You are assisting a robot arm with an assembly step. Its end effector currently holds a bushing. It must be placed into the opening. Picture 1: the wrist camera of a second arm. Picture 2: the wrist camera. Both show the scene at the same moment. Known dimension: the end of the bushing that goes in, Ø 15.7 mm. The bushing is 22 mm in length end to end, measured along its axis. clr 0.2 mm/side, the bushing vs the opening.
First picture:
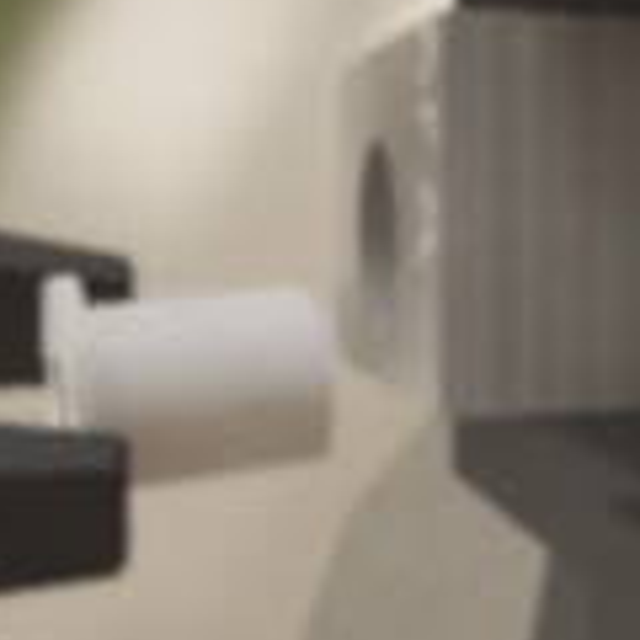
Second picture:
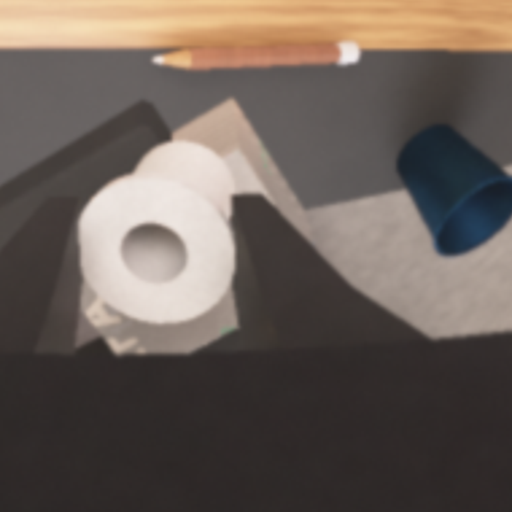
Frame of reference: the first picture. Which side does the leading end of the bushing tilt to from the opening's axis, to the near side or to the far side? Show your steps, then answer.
If it were straight, the bushing would be seen about 81° from end-on
It's seen about 74° from end-on
Its tail end leans 81 - 74 = 7° to the near side, so its leading end points to the far side
Answer: Far side
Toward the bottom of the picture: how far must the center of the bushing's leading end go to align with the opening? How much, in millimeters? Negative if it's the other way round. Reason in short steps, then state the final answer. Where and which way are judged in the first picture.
Leading end at (305, 376), opening at (375, 235)
Gap along the axis ≈ 4.6 mm
Pushed straight in, it lands at (356, 374)
Its miss has a component of 138.9 px toward the bottom of the picture
Scale that way ≈ 11.66 px/mm
Offset = 138.9 / 11.66 = 11.9 mm
Answer: -11.9
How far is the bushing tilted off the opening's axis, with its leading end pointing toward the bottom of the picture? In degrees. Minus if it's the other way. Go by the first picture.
-5
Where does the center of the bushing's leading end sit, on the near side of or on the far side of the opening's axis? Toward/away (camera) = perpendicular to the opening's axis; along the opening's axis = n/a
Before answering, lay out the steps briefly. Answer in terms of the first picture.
The first picture: leading end at (305, 376), opening at (375, 235)
The second picture: leading end at (183, 189), opening at (183, 261)
Let g be the gap along the axis, d the offset away from the first picture's camera, and s the offset downward in the first picture
s ≈ 11.9 mm
In the first picture it looks 6.2 mm out along the axis: 0.98 g + 0.21 d - 0.01 s = 6.2
In the second picture it looks -0.4 mm across the axis (right is positive): 0.78 d - 0.62 s = -0.4
Solving: g = 4.5 mm, d = 8.9 mm
Answer: Far side
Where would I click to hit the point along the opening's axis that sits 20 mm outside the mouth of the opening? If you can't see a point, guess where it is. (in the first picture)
(131, 236)
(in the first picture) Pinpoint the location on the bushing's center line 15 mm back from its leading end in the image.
(139, 396)
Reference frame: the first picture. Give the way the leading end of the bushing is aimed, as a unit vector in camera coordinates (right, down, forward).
[0.91, -0.08, 0.42]
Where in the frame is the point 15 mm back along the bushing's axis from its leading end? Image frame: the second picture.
(164, 231)
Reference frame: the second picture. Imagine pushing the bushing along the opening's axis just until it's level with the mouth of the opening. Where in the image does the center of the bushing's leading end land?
(184, 178)
